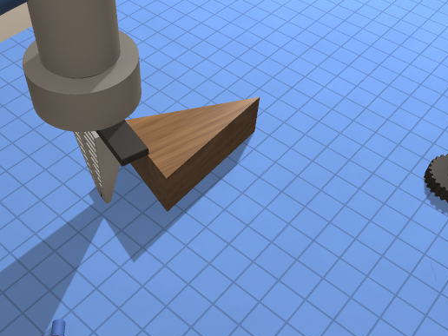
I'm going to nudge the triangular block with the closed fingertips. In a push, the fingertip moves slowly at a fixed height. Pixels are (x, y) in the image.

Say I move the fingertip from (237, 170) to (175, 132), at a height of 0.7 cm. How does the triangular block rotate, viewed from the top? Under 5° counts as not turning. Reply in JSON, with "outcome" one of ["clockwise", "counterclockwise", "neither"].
{"outcome": "counterclockwise"}

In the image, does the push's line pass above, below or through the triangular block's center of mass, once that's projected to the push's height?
Above it

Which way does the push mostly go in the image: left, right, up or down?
left
